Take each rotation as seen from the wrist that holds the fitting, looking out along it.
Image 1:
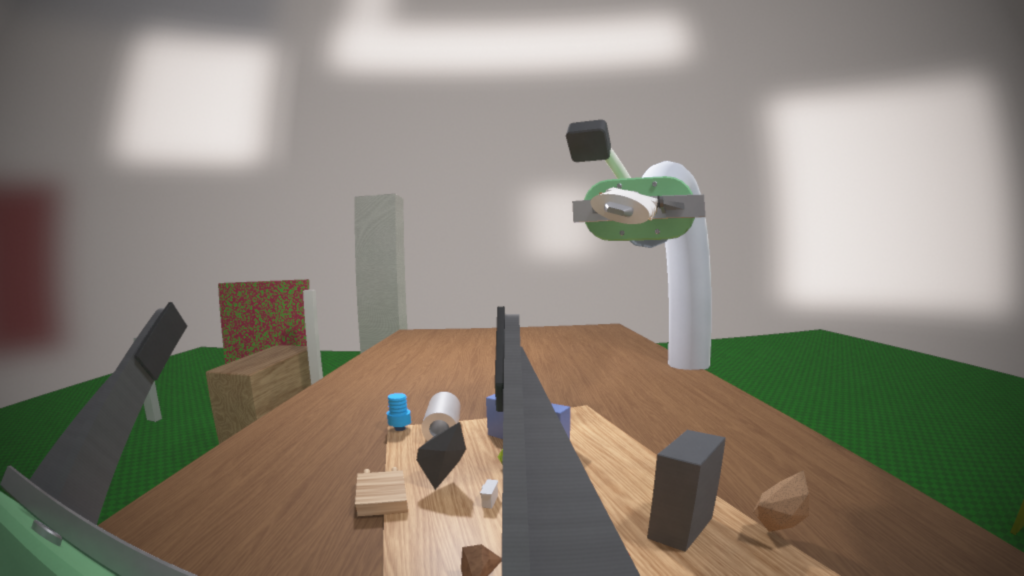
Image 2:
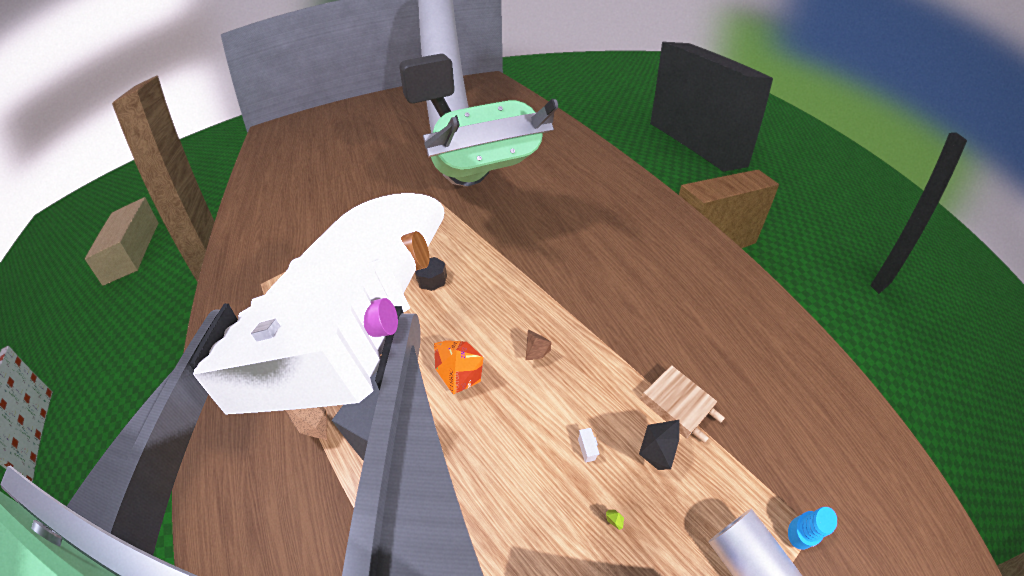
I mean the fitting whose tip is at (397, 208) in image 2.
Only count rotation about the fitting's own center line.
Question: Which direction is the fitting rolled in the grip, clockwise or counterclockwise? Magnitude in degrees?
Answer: counterclockwise, 17°
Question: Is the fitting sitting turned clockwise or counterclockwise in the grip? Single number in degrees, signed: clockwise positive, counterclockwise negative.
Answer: -17
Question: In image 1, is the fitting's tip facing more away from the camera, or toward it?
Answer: toward
